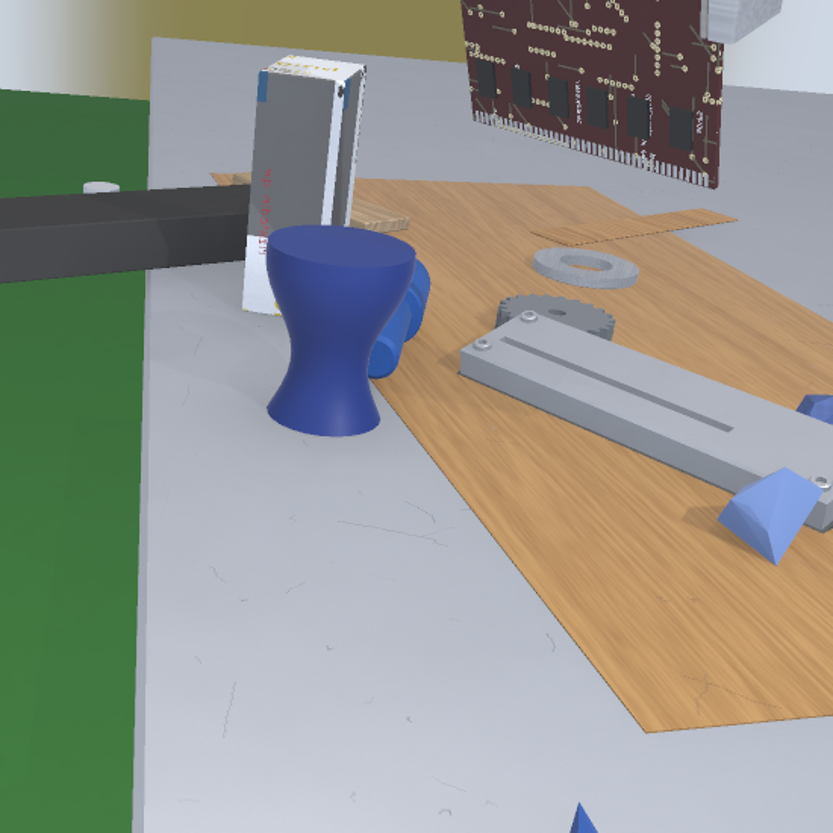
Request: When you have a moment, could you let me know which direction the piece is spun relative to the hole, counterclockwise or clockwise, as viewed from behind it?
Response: Clockwise
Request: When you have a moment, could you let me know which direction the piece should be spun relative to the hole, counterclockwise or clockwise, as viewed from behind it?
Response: Counterclockwise
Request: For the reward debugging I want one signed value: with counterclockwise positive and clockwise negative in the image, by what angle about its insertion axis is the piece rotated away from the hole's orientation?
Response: -1.9°
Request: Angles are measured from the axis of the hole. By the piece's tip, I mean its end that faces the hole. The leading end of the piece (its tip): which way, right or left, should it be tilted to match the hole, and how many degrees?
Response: Left, 4.8°
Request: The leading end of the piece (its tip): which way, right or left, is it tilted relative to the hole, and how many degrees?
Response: Right, 4.8°
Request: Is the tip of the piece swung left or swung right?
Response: It's swung right.
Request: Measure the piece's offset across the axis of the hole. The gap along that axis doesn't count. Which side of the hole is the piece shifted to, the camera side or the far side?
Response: The far side, 4.7 mm.
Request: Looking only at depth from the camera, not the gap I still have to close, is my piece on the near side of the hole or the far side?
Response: It's on the far side.
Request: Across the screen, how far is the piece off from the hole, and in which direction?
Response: 11.2 mm to the left
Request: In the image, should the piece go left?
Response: No
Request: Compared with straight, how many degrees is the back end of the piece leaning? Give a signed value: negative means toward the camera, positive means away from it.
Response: -6.5°
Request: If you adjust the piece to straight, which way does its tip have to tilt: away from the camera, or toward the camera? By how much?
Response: Toward the camera, 6.5 degrees
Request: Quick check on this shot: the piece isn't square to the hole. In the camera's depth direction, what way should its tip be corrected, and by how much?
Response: Toward the camera, 6.5°
